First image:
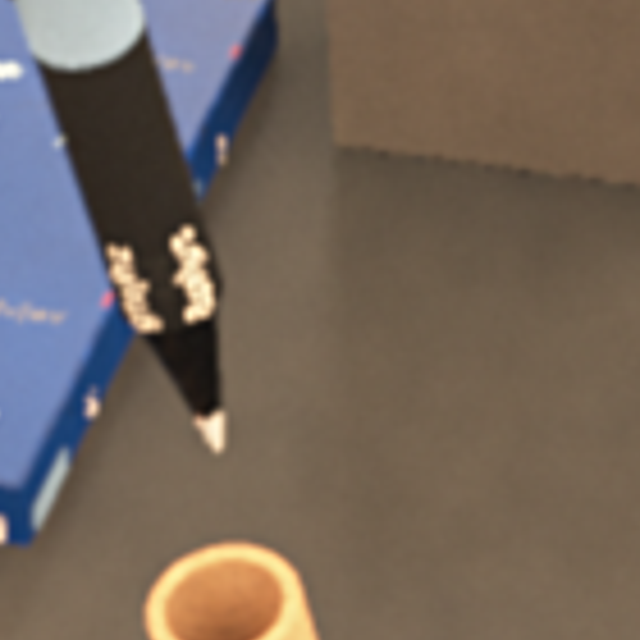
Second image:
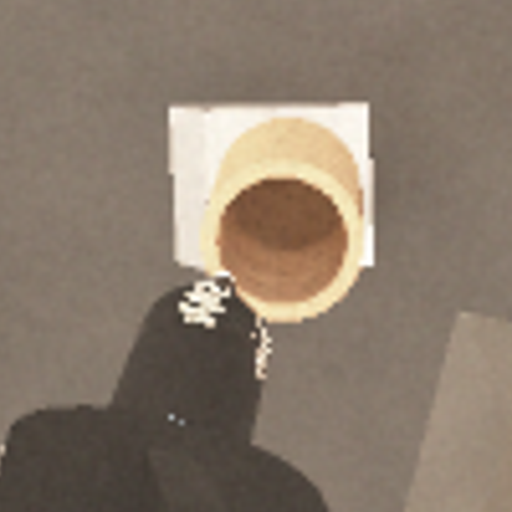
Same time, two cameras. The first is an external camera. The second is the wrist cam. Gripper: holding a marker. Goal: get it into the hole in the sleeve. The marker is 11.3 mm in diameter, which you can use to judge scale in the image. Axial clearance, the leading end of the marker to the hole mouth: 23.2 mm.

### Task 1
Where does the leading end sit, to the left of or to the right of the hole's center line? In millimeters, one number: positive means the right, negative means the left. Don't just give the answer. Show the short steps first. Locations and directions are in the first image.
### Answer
Leading end at (218, 445), hole at (224, 606)
Gap along the axis ≈ 23.2 mm
Pushed straight in, it lands at (261, 582)
Its miss has a component of 42.7 px to the right
Scale that way ≈ 8.8 px/mm
Offset = 42.7 / 8.8 = 4.9 mm
Answer: 4.9
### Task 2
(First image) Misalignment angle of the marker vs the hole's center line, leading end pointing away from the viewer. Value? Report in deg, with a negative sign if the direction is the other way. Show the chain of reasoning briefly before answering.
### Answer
If it were straight, the marker would be seen about 44° from end-on
It's seen about 46° from end-on
Its rear end leans 46 - 44 = 2° away from the viewer, so its leading end points toward the viewer
Answer: -2
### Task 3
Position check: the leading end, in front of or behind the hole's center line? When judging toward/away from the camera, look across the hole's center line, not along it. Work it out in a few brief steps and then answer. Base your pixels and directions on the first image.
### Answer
The first image: leading end at (218, 445), hole at (224, 606)
The second image: leading end at (223, 276), hole at (281, 241)
Let g be the gap along the axis, d the offset away from the first image's camera, and s the offset to the right in the first image
s ≈ 4.9 mm
In the first image it looks 16.6 mm out along the axis: 0.66 g + 0.75 d - 0.01 s = 16.6
In the second image it looks 4.2 mm out along the axis: 0.21 g + 0.85 d - 0.48 s = 4.2
Solving: g = 22.9 mm, d = 2.1 mm
Answer: behind
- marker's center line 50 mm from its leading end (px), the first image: (103, 84)
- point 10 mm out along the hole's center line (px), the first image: (205, 549)
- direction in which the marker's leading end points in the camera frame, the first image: [0.12, 0.55, 0.82]
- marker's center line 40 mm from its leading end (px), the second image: (183, 413)
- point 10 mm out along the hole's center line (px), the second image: (279, 261)
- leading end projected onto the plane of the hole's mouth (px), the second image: (235, 226)
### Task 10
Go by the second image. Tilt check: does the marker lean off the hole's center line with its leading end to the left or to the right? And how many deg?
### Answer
right, 1°
